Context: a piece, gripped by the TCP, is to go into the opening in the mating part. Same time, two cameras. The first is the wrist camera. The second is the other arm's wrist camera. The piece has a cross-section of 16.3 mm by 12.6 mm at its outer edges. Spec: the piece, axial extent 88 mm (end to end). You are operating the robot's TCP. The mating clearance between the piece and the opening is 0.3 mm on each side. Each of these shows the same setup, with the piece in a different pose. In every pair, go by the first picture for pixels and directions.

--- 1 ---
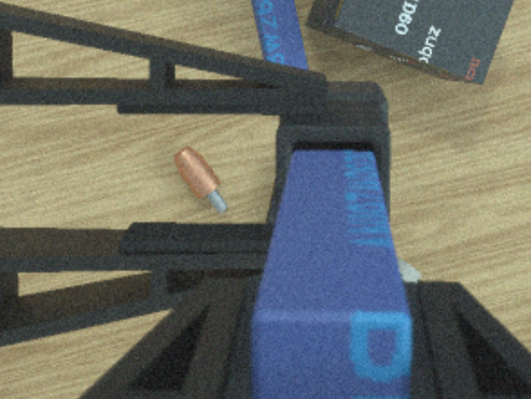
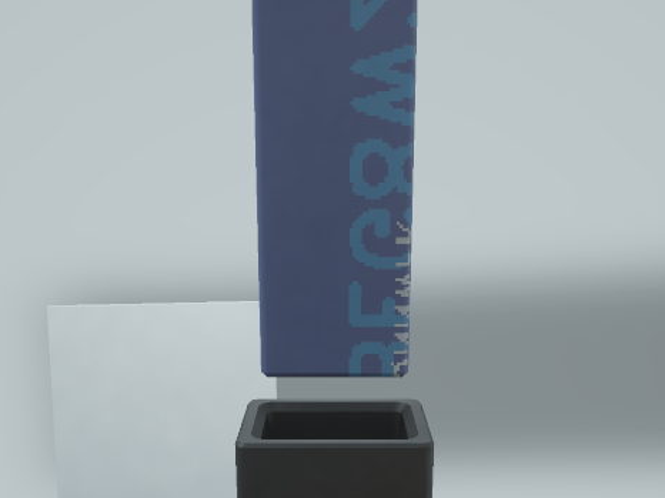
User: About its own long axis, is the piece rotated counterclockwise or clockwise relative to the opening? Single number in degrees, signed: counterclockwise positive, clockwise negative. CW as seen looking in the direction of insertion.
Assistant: 0
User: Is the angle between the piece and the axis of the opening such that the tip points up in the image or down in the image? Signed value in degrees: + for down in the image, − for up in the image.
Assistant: 0
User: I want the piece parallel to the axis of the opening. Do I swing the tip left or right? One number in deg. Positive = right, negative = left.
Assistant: 0
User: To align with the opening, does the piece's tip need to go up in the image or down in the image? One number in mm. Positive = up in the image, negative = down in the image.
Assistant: 0.0
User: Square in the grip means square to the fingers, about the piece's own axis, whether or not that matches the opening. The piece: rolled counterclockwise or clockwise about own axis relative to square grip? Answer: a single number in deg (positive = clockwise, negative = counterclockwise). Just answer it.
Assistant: 0
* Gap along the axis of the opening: 6.6 mm

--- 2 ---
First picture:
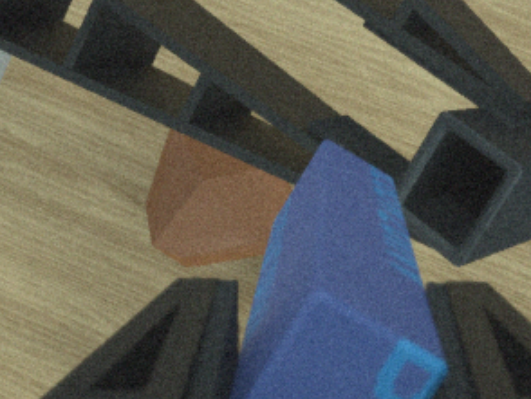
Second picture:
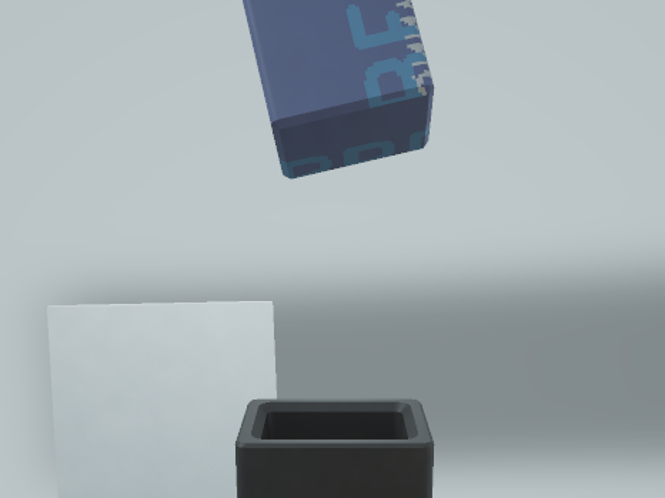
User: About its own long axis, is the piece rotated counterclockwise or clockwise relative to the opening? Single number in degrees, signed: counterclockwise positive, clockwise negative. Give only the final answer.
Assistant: 0
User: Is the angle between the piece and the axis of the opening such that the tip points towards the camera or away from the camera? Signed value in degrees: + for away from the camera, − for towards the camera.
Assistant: +29
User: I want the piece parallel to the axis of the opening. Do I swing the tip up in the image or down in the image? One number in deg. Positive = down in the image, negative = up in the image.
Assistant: +11
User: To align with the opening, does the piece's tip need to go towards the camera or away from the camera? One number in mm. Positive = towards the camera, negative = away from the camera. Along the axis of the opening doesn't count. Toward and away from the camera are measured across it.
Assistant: +4.9
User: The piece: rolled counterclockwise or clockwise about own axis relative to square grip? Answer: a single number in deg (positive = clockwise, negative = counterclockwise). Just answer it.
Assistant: +31
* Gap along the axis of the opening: 31.6 mm

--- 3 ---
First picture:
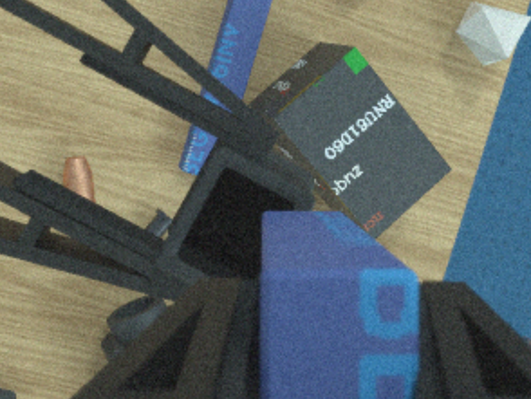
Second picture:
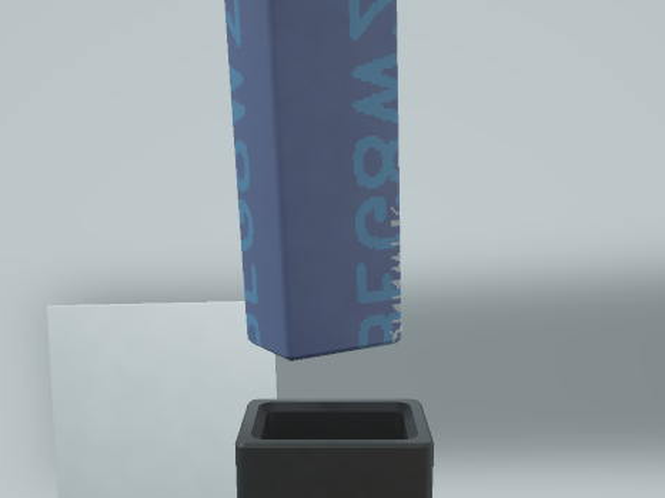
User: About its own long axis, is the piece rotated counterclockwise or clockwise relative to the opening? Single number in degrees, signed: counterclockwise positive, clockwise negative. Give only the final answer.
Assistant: +29
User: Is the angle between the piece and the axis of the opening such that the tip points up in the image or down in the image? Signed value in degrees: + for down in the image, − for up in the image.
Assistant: +2
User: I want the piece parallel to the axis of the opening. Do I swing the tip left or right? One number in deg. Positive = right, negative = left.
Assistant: 0
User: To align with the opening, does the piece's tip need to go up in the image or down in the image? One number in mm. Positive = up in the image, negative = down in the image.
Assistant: +4.3
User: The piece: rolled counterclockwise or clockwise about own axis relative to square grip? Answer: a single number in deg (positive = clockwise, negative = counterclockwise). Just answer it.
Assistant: 0
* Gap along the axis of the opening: 6.7 mm

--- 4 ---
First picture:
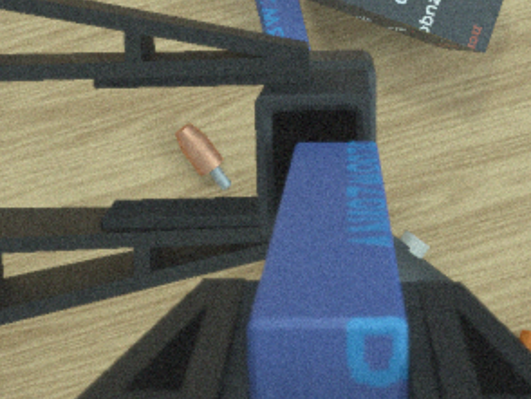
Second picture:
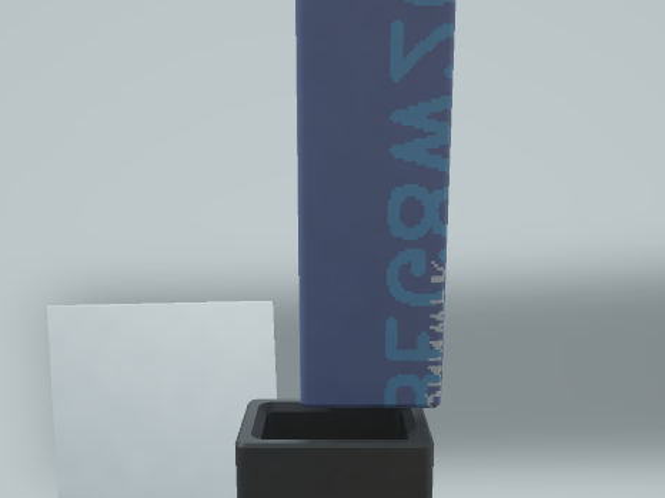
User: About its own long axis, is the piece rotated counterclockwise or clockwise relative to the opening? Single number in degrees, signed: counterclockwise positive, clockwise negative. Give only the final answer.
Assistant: 0
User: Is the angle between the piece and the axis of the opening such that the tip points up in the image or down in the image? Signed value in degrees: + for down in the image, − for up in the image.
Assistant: 0
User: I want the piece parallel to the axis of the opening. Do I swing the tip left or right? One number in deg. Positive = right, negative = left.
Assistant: 0
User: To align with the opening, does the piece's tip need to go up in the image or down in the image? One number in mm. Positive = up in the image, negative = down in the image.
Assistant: +4.1
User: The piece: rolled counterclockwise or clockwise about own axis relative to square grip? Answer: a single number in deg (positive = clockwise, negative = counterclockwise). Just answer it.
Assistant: -1
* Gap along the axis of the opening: 2.0 mm

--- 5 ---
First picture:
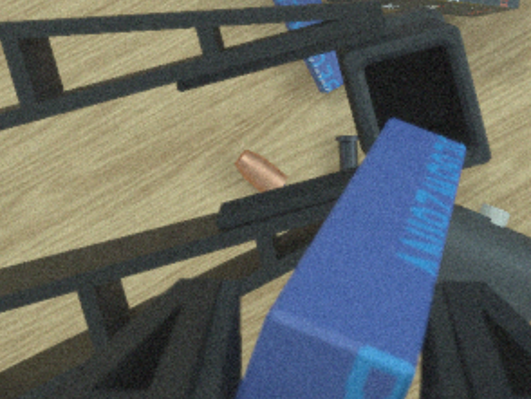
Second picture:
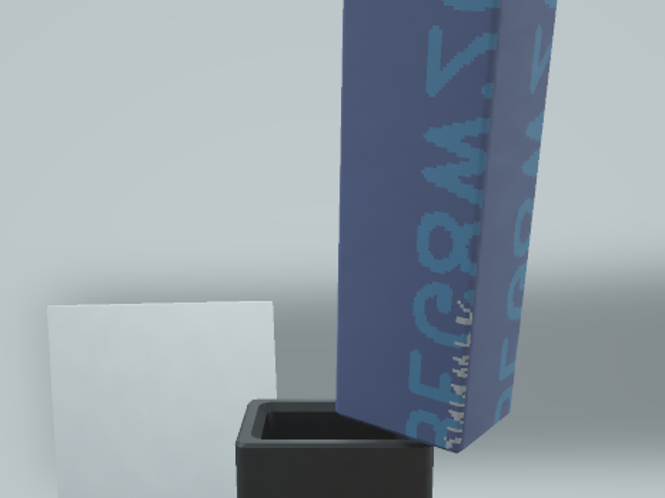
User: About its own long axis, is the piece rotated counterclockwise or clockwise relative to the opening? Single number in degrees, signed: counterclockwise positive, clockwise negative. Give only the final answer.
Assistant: -35
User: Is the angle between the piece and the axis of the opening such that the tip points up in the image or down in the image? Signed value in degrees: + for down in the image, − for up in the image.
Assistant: -3
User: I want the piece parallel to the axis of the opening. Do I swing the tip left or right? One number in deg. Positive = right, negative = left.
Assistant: -9
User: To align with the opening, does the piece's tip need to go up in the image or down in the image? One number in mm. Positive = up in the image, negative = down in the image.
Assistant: +10.7
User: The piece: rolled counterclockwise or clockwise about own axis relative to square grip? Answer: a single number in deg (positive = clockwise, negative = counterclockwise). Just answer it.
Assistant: +19
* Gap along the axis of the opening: 1.6 mm

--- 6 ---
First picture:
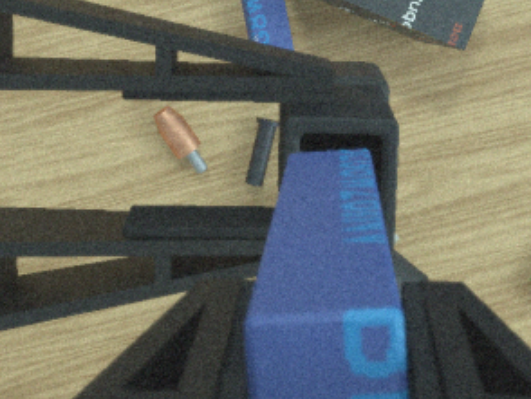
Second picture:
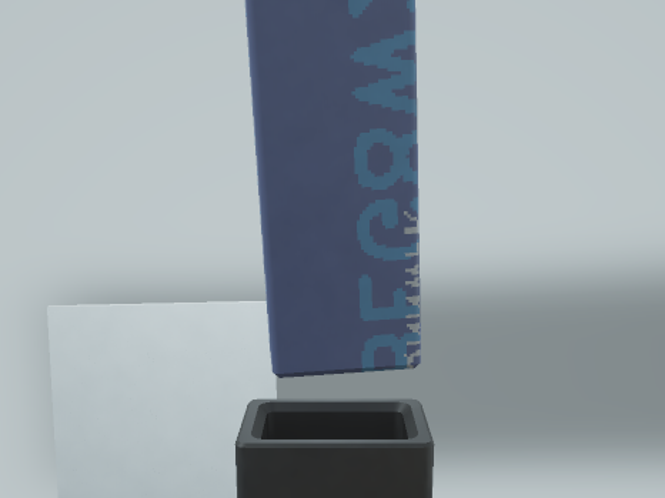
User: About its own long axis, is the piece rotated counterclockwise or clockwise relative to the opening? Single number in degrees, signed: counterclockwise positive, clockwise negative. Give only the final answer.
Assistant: +5
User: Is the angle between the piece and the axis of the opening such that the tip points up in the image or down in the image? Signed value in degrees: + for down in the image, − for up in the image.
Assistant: +3
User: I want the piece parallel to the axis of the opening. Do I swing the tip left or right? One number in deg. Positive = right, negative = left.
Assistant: -2
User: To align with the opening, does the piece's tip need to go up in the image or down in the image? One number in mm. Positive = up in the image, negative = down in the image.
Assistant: +0.8
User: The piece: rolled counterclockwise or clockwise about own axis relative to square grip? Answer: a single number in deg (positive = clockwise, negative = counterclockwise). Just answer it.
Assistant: -4
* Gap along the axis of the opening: 7.6 mm
